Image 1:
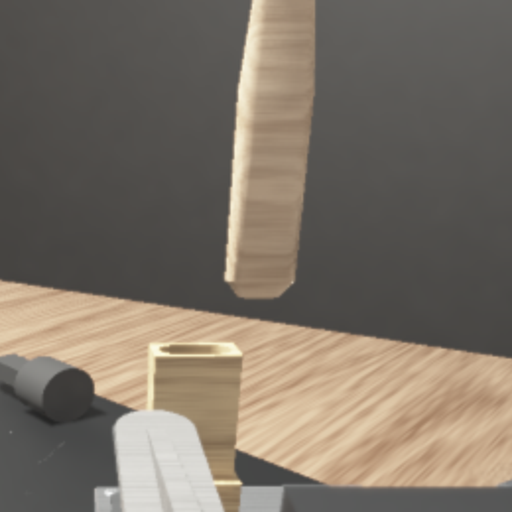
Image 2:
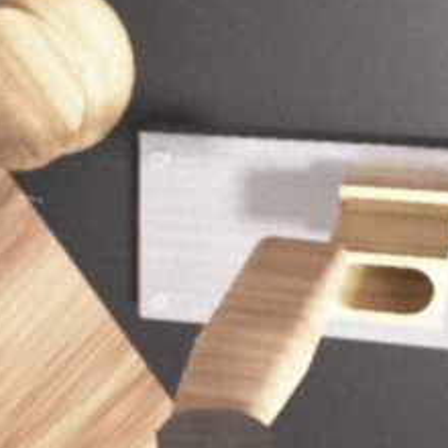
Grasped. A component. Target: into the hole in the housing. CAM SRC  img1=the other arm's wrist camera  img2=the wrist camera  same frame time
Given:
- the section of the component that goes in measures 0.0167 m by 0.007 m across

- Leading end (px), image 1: [258, 296]
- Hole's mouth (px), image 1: [194, 349]
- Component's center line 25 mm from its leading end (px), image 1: [267, 189]
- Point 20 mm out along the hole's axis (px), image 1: [199, 274]
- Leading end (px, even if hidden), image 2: [304, 250]
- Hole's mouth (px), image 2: [382, 289]
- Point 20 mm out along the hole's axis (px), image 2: [369, 329]
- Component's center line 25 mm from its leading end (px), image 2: [278, 301]
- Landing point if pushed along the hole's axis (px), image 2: [319, 221]
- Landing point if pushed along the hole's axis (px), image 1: [252, 361]
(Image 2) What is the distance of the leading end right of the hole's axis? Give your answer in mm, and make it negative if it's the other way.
-16
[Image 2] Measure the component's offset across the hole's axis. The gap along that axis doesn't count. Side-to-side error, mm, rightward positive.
-16 mm
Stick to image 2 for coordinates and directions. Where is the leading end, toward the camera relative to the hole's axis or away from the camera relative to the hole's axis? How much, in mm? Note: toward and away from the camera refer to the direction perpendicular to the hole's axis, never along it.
8 mm toward
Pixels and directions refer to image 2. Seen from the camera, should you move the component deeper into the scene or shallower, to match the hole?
Deeper
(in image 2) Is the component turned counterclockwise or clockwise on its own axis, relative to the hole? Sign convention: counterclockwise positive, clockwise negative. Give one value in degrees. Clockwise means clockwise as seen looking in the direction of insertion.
-1.8
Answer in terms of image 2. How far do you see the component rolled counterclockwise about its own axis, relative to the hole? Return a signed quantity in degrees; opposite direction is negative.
-1.8
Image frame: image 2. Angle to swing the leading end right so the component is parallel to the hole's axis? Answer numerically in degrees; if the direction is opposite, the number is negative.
0.0
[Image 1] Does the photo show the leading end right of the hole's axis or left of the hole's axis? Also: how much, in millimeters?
15 mm right
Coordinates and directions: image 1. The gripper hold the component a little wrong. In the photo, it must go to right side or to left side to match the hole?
Left side
